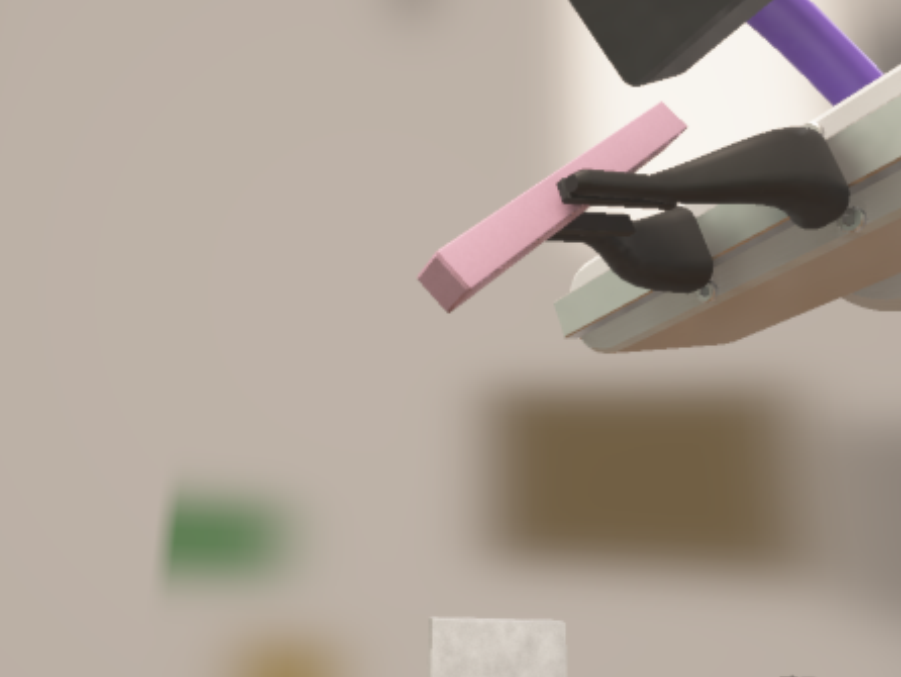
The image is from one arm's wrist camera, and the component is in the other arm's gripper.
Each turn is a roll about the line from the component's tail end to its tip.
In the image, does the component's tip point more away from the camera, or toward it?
toward
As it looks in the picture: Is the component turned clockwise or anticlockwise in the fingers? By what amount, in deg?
anticlockwise, 8 degrees
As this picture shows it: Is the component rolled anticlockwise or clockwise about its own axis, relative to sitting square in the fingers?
anticlockwise
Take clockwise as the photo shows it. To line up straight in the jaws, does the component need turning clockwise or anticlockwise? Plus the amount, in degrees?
clockwise, 8 degrees
